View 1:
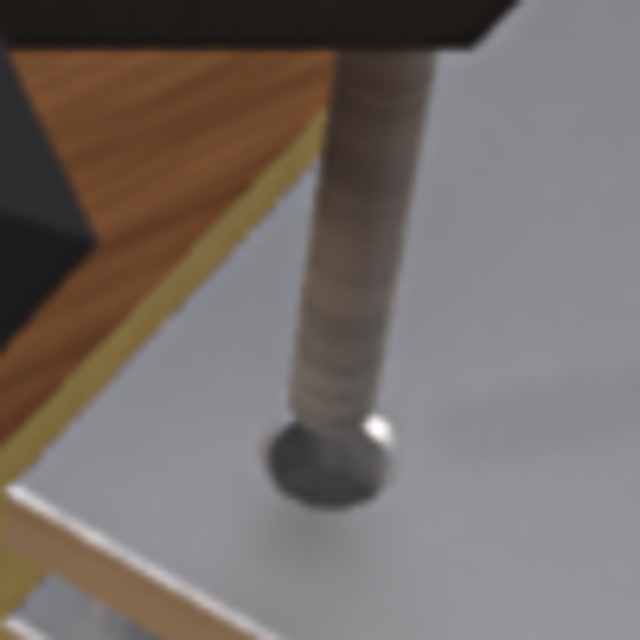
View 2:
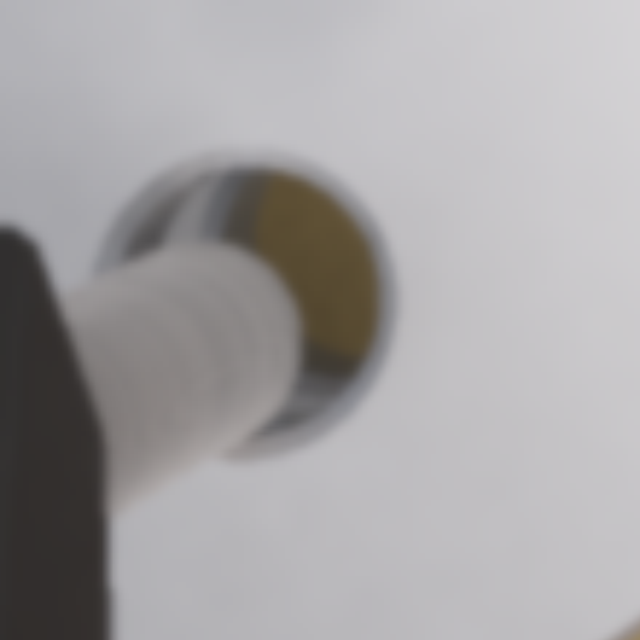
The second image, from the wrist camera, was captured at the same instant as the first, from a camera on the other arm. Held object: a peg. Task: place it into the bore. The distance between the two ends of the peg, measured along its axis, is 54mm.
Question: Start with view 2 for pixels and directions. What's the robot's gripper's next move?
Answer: It's lined up and straight, so push it straight in.
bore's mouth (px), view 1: [330, 455]
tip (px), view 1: [331, 399]
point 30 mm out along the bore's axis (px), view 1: [386, 107]
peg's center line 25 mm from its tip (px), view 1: [379, 101]
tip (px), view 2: [198, 345]
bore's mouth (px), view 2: [243, 303]
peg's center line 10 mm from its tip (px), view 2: [110, 391]
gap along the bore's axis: 5.6 mm
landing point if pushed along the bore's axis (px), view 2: [243, 321]
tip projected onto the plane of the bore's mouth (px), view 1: [322, 457]
